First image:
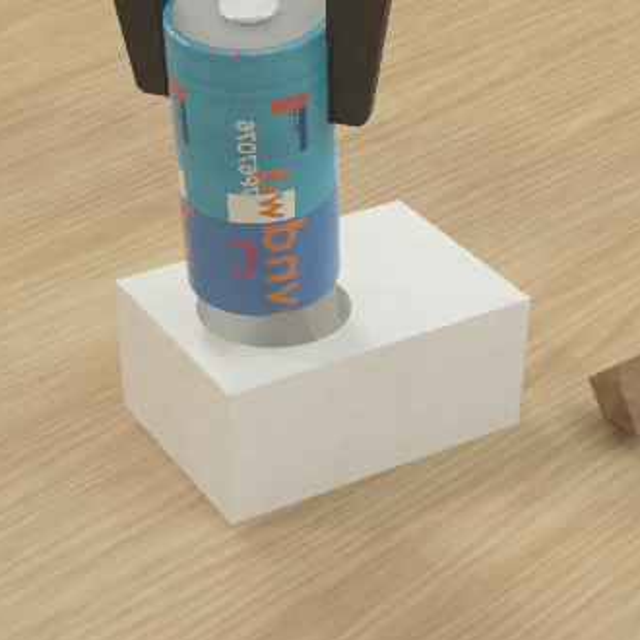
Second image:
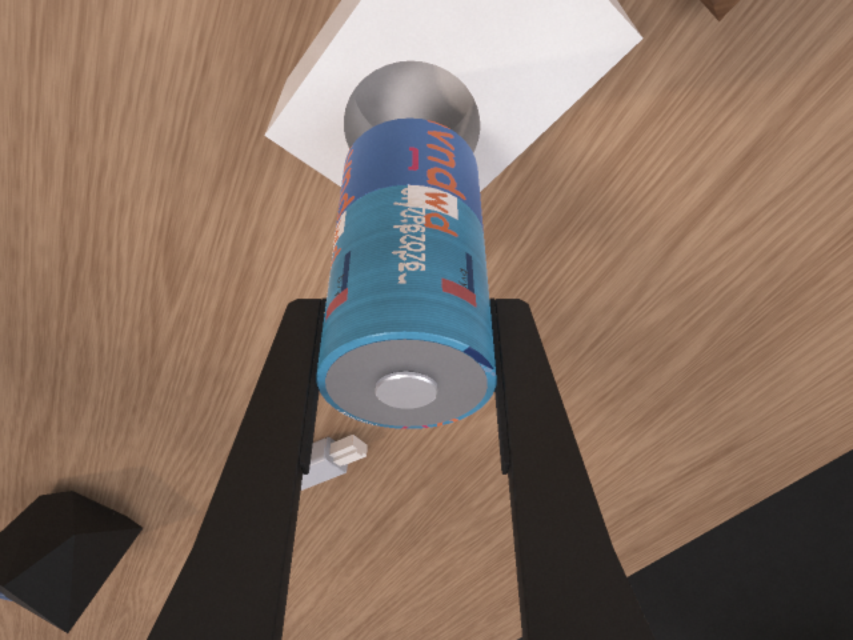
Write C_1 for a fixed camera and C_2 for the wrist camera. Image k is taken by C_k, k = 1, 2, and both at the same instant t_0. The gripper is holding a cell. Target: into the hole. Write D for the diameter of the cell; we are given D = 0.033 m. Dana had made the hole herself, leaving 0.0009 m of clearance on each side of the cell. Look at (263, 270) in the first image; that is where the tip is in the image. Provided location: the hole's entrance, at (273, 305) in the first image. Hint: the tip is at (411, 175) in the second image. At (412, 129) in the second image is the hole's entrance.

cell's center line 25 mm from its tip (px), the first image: (257, 171)
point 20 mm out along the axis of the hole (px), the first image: (273, 225)
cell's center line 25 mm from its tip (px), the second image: (409, 248)
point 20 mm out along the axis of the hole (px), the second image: (410, 171)
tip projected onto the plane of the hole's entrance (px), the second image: (411, 150)
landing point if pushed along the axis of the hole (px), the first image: (264, 319)

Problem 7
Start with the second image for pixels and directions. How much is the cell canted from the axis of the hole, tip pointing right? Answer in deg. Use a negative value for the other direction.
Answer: -1

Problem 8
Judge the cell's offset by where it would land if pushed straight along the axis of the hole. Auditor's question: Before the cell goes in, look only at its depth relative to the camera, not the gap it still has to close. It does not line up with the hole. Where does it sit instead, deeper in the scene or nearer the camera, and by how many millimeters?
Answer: Deeper in the scene, 6 mm

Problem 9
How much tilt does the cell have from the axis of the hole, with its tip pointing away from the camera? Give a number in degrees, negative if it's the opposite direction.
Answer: -7

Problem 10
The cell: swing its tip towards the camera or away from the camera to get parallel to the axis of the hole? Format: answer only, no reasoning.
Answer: away
